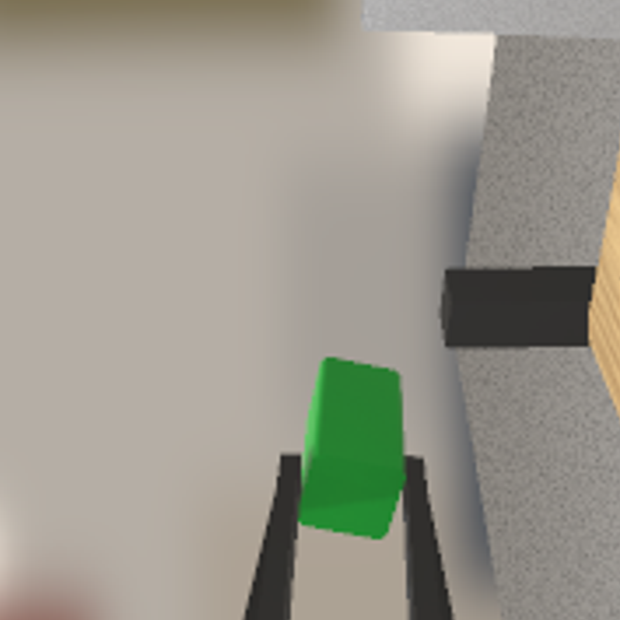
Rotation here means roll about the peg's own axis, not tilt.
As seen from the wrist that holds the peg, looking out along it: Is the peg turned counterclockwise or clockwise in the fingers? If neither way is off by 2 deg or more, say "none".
Clockwise

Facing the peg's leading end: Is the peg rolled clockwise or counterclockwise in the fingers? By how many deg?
11.8 deg counterclockwise

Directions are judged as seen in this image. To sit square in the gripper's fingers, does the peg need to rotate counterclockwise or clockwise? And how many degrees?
11.8 deg counterclockwise

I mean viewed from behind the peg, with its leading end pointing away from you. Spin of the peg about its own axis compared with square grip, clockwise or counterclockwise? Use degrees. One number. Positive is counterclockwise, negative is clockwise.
-11.8
